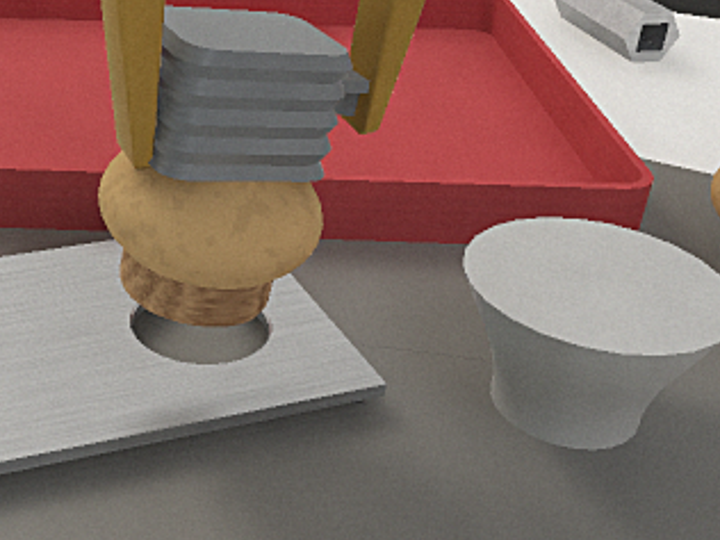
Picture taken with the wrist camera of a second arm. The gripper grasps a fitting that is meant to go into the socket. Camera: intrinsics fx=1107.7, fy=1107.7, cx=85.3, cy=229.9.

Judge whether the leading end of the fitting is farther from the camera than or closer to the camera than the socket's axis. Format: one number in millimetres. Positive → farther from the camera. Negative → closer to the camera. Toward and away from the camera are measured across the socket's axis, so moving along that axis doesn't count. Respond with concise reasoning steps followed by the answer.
Leading end at [192, 288], socket at [200, 321]
Gap along the axis ≈ 20.8 mm
Pushed straight in, it lands at [187, 378]
Its miss has a component of 57.1 px closer to the camera
Scale that way ≈ 2.89 px/mm
Offset = 57.1 / 2.89 = 19.8 mm
=> -19.8
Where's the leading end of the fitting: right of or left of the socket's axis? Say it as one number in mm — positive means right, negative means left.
-2.0
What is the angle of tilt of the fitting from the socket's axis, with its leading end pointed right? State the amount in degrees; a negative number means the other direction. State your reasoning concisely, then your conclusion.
Leading end at [192, 288]
30 mm back along its center line: [224, 140]
If it were straight, that would be at [200, 142]
The difference has a component of 23.6 px right
At about 5.81 px/mm, that's 23.6 / 5.81 = 4.1 mm
Its rear end leans asin(4.1 / 30) = 8° that way, so its leading end points left
=> -8
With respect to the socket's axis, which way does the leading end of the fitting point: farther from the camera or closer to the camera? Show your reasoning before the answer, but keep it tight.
Leading end at [192, 288]
30 mm back along its center line: [224, 140]
If it were straight, that would be at [200, 142]
The difference has a component of 5.3 px farther from the camera
At about 2.44 px/mm, that's 5.3 / 2.44 = 2.2 mm
Its rear end leans asin(2.2 / 30) = 4° that way, so its leading end points closer to the camera
=> Closer
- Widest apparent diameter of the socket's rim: 137 px
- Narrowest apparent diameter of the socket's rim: 77 px
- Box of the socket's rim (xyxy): [132, 285, 269, 362]
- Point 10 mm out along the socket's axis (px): [202, 281]
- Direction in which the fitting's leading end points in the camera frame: [-0.14, 0.89, 0.44]
